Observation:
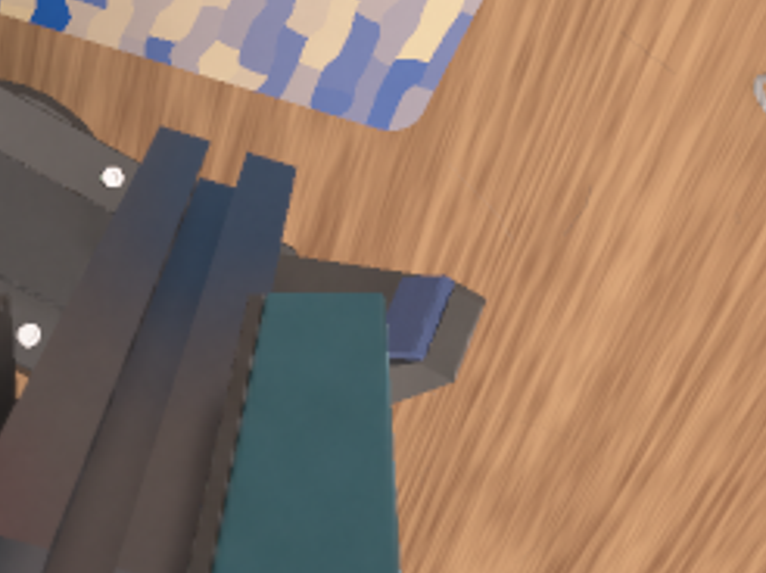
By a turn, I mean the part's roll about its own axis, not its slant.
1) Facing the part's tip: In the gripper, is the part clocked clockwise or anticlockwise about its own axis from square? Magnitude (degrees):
18° anticlockwise
